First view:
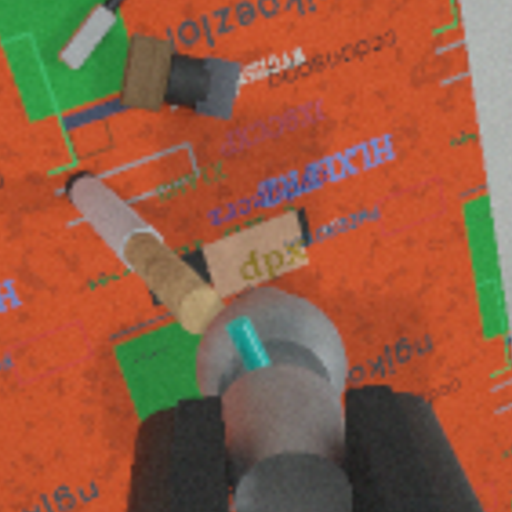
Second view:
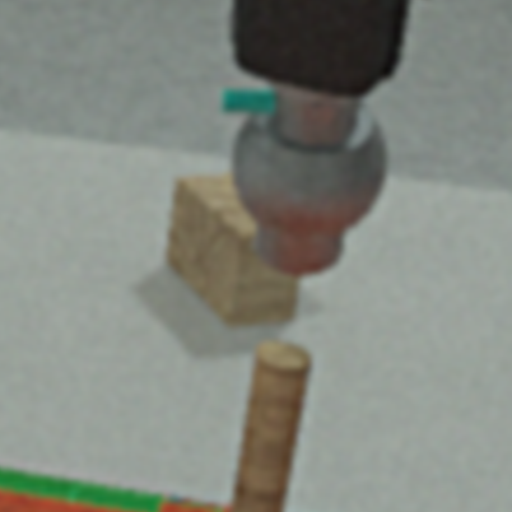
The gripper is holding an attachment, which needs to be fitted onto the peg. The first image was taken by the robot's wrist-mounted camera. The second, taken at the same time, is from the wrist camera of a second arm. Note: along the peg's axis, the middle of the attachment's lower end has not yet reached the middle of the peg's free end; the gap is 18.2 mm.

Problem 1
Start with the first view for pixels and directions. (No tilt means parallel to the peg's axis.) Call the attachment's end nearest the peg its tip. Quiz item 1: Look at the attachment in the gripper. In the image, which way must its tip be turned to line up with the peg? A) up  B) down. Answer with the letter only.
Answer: B
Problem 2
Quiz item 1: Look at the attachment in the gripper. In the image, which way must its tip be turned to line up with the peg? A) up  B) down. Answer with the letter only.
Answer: B
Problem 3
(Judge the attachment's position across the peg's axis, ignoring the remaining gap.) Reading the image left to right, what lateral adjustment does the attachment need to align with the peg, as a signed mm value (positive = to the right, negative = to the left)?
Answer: -7 mm
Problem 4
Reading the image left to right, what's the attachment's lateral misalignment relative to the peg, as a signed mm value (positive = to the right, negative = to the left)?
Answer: +7 mm
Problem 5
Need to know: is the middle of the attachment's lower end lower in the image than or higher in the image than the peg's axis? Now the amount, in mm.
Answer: 3 mm higher
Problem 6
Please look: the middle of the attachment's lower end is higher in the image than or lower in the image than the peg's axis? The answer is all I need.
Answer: higher
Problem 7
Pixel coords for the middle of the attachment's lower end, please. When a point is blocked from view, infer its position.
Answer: (263, 323)
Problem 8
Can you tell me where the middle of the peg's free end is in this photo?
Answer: (201, 311)
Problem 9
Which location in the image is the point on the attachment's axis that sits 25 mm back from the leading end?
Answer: (273, 380)
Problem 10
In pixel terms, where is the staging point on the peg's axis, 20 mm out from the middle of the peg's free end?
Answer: (233, 344)
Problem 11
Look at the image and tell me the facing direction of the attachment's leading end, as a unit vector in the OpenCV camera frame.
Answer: [0.01, -0.38, 0.92]
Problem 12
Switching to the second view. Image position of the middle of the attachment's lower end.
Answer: (298, 247)
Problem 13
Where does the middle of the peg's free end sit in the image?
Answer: (284, 354)
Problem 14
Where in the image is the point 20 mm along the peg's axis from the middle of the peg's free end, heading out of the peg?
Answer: (301, 255)
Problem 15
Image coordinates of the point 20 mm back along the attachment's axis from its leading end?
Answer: (309, 160)
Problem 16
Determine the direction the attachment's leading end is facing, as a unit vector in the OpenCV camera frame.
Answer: [0.00, 0.67, 0.74]
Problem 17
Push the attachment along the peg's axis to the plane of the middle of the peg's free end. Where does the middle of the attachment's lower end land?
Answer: (283, 335)
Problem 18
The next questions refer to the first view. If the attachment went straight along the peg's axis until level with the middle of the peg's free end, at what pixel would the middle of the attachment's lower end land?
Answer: (232, 296)
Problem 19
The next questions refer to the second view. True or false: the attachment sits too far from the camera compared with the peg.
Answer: True
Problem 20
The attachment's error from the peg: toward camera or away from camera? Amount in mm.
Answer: Away from camera, 8 mm.
